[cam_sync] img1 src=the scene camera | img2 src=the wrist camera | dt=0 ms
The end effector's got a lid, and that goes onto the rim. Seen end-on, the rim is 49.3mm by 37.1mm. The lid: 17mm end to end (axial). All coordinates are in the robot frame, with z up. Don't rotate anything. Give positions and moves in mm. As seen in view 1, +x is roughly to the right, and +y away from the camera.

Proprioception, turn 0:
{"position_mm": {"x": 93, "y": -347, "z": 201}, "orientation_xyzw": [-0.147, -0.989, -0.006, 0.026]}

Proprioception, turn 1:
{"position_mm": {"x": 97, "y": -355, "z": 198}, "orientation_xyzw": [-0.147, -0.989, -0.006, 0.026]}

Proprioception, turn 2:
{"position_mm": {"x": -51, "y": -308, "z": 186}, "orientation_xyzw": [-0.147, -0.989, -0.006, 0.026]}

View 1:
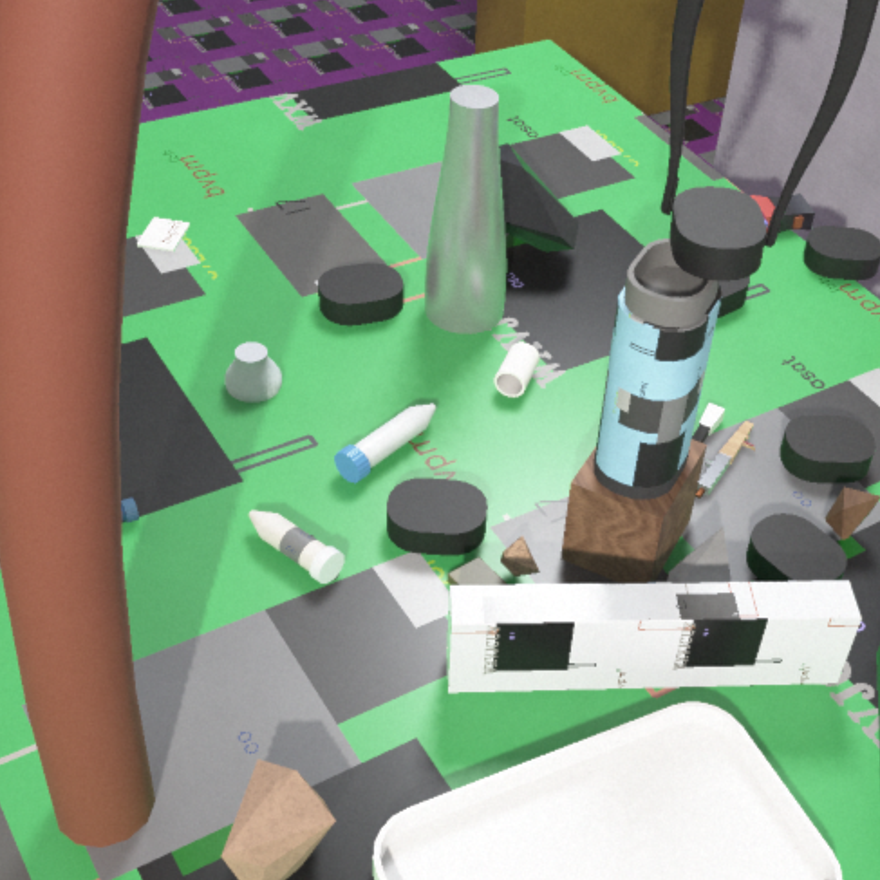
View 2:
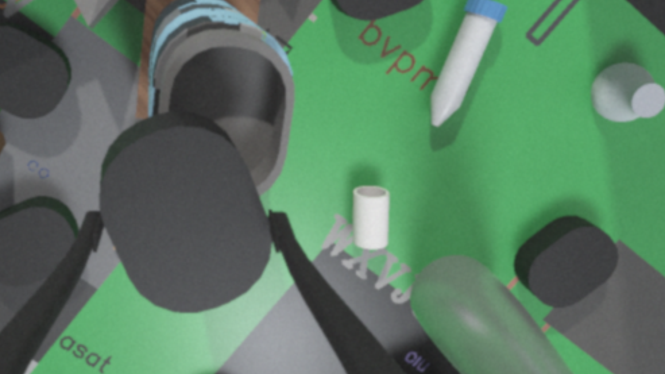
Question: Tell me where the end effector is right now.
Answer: {"x": -51, "y": -308, "z": 186}
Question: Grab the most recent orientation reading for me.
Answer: [-0.147, -0.989, -0.006, 0.026]
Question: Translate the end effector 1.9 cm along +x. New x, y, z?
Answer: {"x": -32, "y": -308, "z": 186}
